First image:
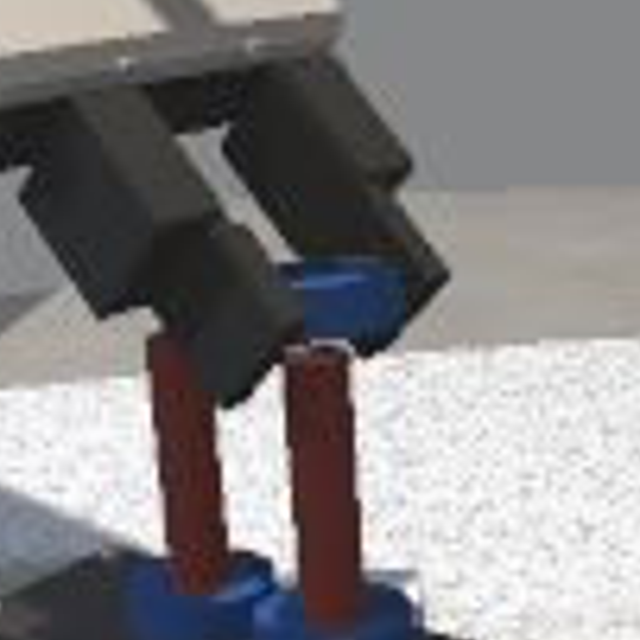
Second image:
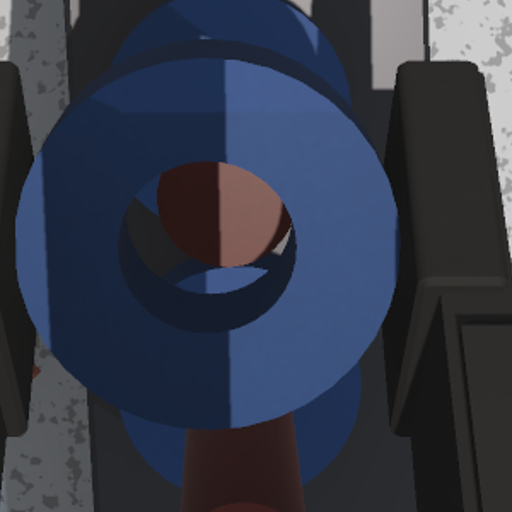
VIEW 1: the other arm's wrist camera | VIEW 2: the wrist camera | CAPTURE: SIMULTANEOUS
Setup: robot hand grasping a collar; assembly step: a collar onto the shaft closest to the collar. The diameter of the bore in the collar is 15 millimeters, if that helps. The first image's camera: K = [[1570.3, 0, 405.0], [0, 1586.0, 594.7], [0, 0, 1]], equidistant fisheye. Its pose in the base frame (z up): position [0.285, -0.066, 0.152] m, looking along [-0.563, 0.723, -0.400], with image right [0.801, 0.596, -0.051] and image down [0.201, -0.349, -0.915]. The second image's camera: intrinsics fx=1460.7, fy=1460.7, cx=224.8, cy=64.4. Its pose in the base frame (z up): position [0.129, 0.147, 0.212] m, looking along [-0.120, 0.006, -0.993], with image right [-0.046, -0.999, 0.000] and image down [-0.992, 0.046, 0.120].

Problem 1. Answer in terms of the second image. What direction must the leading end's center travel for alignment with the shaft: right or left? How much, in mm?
right, 1.6 mm
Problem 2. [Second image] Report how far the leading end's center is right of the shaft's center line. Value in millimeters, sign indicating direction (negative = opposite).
-1.6
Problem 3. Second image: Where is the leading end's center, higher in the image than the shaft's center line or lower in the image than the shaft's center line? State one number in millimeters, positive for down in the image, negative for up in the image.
0.4
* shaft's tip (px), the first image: (314, 355)
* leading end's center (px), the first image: (317, 326)
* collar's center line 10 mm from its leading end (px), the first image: (311, 273)
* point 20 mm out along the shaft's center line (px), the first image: (307, 249)
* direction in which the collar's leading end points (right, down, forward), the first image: [0.09, 0.93, 0.36]
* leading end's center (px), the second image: (209, 214)
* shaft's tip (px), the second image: (226, 198)
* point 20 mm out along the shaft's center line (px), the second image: (227, 251)
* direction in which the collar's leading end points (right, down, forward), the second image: [0.01, -0.18, 0.98]
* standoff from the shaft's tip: 5.1 mm
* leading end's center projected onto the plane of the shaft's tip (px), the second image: (210, 202)
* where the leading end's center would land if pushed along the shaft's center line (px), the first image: (319, 352)
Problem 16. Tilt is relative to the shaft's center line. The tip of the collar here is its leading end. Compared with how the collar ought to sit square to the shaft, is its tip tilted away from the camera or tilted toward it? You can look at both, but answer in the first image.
Toward it
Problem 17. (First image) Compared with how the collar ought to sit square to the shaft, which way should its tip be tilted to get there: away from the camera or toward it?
Away from the camera
